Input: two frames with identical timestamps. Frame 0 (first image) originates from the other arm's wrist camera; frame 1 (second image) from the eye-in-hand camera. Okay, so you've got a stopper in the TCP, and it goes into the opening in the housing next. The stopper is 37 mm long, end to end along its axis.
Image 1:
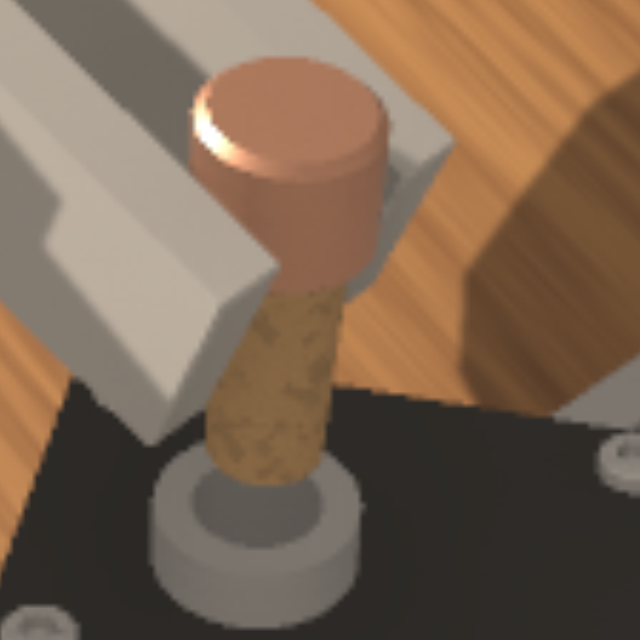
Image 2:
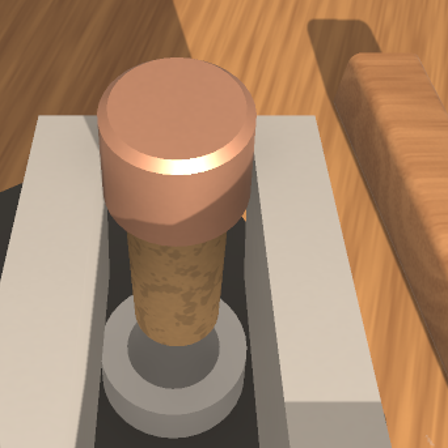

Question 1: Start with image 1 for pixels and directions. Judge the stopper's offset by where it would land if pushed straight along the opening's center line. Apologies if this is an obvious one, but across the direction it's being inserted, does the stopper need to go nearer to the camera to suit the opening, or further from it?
further

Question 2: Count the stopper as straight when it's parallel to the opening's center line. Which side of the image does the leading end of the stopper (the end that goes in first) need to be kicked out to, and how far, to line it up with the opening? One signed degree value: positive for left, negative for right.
-1.8°
